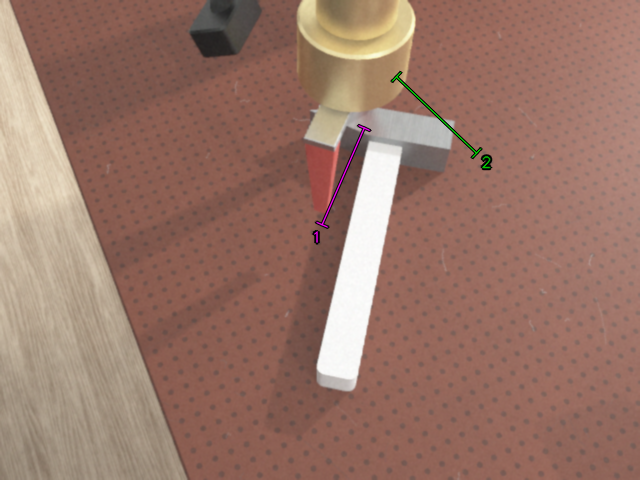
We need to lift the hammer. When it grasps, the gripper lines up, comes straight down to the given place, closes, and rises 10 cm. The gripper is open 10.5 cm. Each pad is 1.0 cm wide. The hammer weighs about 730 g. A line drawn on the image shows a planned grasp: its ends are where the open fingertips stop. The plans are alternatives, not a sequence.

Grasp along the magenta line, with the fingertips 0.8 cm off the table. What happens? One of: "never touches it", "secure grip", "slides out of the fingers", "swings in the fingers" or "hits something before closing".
hits something before closing

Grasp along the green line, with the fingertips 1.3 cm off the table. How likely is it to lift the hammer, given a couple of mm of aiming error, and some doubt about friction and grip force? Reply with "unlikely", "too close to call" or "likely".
unlikely
